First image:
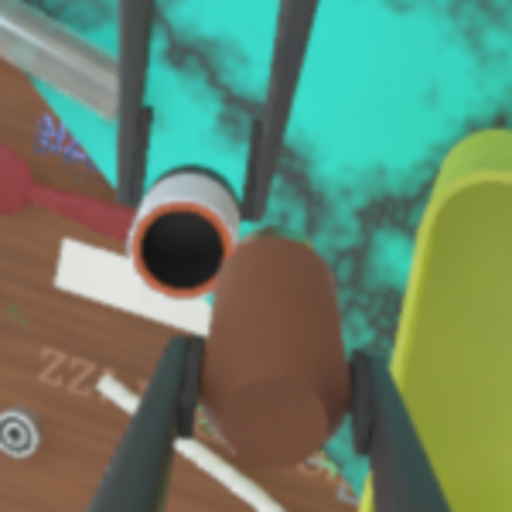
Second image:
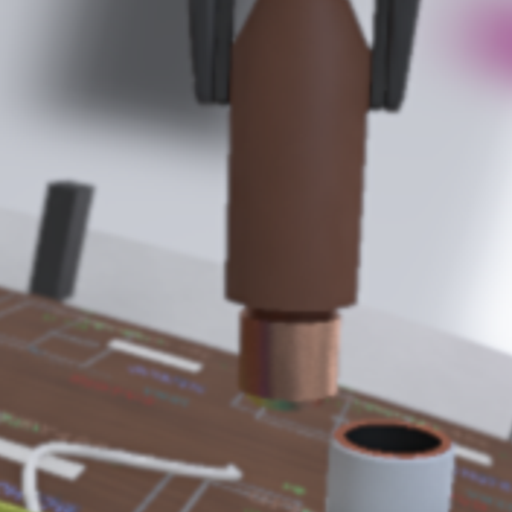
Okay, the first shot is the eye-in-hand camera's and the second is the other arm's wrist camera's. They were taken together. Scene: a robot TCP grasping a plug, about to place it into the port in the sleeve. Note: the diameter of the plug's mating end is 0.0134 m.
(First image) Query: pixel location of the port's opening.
[182, 250]
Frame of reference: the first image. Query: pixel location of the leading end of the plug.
[275, 263]
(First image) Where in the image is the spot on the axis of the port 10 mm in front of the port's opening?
[176, 271]
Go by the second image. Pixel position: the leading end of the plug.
[286, 401]
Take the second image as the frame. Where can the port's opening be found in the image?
[393, 438]
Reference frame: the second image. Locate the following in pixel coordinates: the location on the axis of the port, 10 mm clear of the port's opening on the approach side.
[398, 368]
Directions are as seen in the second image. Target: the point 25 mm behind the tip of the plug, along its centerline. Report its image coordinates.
[294, 215]
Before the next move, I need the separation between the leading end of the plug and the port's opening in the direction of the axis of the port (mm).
5
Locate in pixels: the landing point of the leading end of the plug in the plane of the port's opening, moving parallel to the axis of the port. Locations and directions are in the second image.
[285, 435]
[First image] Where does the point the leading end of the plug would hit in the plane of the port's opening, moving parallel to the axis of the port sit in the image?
[275, 253]
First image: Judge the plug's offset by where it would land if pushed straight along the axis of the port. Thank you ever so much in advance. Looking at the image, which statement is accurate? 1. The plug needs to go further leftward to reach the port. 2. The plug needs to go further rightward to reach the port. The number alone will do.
1
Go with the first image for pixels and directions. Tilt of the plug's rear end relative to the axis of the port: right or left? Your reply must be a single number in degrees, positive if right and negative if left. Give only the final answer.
0
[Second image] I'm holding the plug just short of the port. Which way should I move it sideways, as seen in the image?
Right.
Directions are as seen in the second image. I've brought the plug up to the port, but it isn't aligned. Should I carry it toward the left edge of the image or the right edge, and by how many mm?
The right edge, 15 mm
